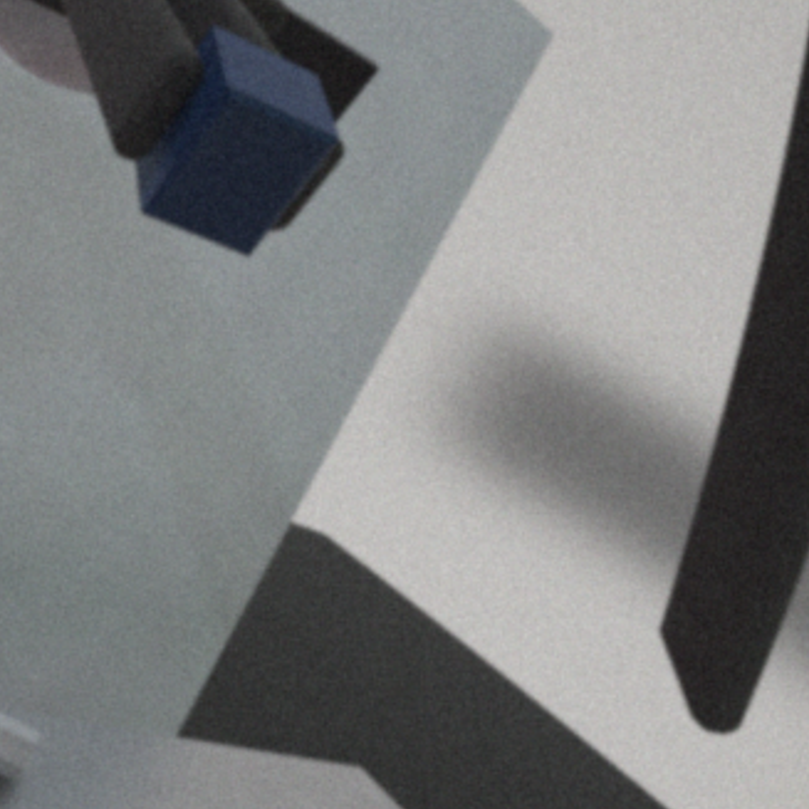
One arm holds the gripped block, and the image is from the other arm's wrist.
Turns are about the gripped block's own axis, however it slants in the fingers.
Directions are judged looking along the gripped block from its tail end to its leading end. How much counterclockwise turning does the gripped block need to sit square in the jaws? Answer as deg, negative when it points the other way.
5
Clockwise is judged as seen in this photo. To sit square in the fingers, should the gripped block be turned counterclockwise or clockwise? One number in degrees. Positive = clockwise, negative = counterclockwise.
5
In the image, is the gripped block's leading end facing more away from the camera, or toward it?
toward
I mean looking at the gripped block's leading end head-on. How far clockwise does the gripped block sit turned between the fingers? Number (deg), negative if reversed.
-5
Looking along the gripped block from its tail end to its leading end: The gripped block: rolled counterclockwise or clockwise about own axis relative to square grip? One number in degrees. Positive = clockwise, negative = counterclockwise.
5
